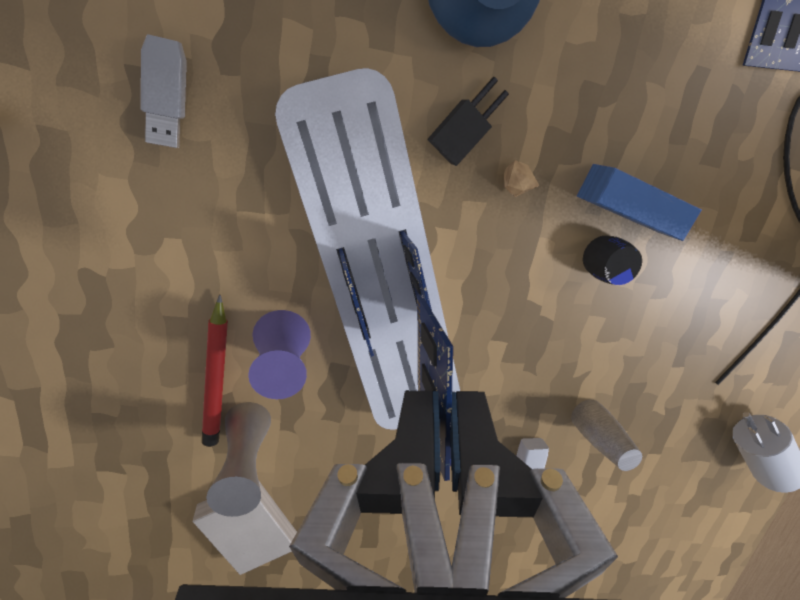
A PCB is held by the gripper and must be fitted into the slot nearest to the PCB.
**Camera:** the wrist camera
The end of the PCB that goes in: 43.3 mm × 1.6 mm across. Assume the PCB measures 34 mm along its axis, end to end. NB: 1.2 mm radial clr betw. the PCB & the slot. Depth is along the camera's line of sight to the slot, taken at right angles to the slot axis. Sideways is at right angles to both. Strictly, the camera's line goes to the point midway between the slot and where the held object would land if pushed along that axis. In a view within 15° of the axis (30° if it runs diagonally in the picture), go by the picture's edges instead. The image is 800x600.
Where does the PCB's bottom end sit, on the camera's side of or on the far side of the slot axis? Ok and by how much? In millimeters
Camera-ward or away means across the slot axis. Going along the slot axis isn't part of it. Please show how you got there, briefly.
Leading end at (419, 354), slot at (383, 282)
Gap along the axis ≈ 78.4 mm
Pushed straight in, it lands at (383, 276)
Its miss has a component of 5.5 px towards the camera
Scale that way ≈ 1.91 px/mm
Offset = 5.5 / 1.91 = 2.9 mm
Answer: Camera's side, 2.9 mm
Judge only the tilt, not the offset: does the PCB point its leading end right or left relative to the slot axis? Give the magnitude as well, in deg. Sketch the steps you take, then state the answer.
Leading end at (419, 354)
30 mm back along its center line: (444, 409)
If it were straight, that would be at (444, 408)
The difference has a component of 0.7 px left
At about 3.68 px/mm, that's 0.7 / 3.68 = 0.2 mm
Its rear end leans asin(0.2 / 30) = 0° that way
Answer: 0°
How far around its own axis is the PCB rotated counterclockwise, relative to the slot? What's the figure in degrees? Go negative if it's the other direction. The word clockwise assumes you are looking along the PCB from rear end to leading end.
-12
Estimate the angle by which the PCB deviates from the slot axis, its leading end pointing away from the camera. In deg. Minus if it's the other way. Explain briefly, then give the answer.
Leading end at (419, 354)
30 mm back along its center line: (444, 409)
If it were straight, that would be at (444, 408)
The difference has a component of 0.7 px away from the camera
At about 2.94 px/mm, that's 0.7 / 2.94 = 0.2 mm
Its rear end leans asin(0.2 / 30) = 0° that way
Answer: 0
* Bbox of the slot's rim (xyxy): [367, 237, 397, 323]
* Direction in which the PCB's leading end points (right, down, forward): [-0.19, -0.39, 0.90]
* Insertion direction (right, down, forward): [-0.19, -0.38, 0.91]
